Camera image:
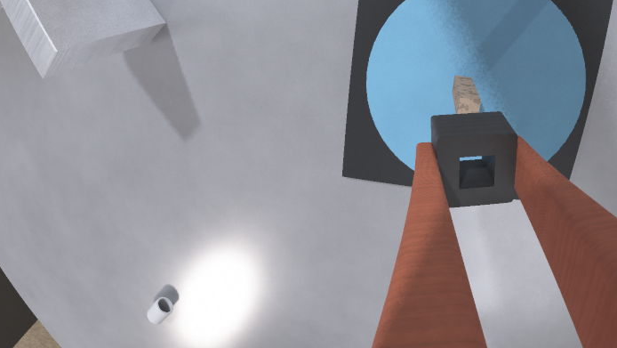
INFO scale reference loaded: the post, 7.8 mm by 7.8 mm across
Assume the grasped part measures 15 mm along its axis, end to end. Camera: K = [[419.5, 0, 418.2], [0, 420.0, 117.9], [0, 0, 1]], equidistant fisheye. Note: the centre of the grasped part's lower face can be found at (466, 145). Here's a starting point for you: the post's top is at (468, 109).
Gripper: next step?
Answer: Swing the grasped part's back end 5° left and 4° closer to the camera, pivoting on its leading end. Turn it 10° clockwise, as seen from its back end. Shift the grasped part 3.4 mm right and 4.9 mm farther from the camera. Then push it straight on.
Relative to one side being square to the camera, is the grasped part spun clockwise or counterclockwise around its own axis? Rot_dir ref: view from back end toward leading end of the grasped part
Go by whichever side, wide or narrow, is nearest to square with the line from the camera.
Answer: clockwise
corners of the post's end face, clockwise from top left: (460, 97), (481, 100), (477, 120), (456, 117)
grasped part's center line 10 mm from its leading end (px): (473, 163)
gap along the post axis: 45.0 mm
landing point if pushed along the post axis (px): (456, 98)
